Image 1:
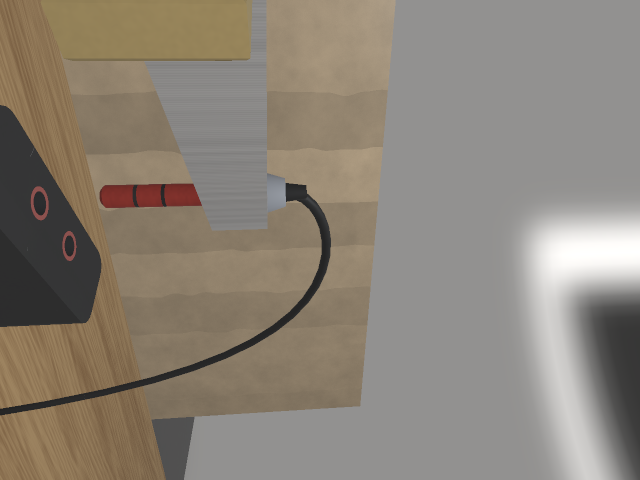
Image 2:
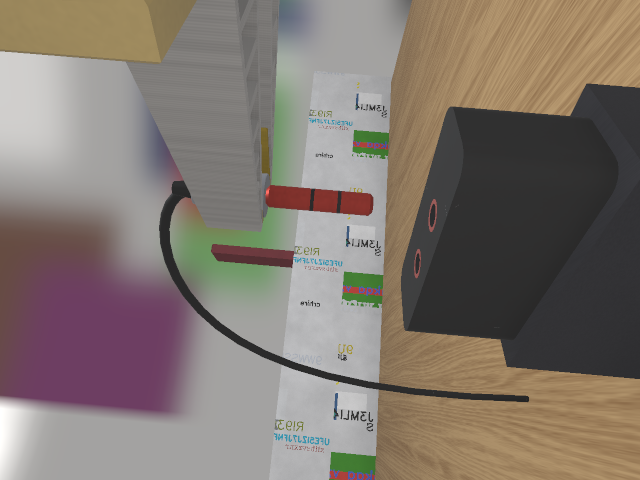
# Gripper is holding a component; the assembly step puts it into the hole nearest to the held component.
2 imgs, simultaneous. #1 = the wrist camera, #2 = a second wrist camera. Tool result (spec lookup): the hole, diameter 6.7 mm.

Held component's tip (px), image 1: (102,196)
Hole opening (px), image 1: (39,203)
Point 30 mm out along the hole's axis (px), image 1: (151,200)
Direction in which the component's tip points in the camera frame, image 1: [-1.00, 0.03, -0.08]
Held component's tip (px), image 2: (372,205)
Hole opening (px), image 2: (432,215)
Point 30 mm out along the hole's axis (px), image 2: (327,206)
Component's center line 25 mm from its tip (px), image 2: (284,197)
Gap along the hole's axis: 17.4 mm
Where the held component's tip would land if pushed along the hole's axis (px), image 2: (434,210)
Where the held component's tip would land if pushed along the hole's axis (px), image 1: (36,198)
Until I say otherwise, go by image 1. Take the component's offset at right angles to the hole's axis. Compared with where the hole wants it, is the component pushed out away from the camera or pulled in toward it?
Pulled in
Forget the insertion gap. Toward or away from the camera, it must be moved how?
Away from the camera
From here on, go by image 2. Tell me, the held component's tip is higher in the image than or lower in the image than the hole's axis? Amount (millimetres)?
Higher, 1.5 mm
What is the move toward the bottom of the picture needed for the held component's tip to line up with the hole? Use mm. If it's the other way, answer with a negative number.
1.5
